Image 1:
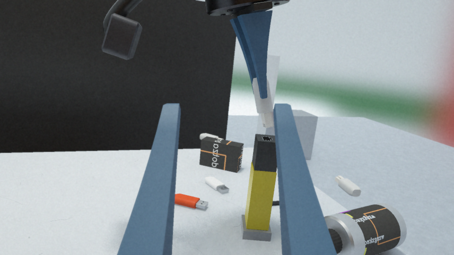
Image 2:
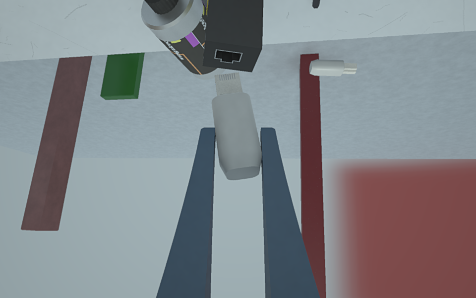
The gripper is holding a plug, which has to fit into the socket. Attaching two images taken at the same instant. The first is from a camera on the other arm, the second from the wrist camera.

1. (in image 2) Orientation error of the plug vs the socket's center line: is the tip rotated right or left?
Left
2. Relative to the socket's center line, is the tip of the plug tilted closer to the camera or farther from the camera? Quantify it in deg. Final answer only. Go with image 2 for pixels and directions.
15 degrees farther
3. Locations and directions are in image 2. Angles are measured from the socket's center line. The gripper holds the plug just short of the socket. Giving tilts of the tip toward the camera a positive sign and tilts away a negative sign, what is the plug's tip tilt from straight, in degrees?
-15°
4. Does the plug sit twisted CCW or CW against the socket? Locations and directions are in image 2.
It sits twisted 10° CCW.
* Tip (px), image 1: [267, 126]
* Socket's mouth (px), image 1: [266, 138]
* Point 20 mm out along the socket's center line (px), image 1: [268, 119]
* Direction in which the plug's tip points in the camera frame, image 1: [0.18, 0.98, 0.11]
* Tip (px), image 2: [226, 78]
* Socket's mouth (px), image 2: [228, 55]
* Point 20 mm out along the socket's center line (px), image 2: [225, 93]
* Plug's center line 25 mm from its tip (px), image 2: [234, 120]
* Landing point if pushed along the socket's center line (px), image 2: [228, 55]
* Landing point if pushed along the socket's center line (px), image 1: [266, 138]
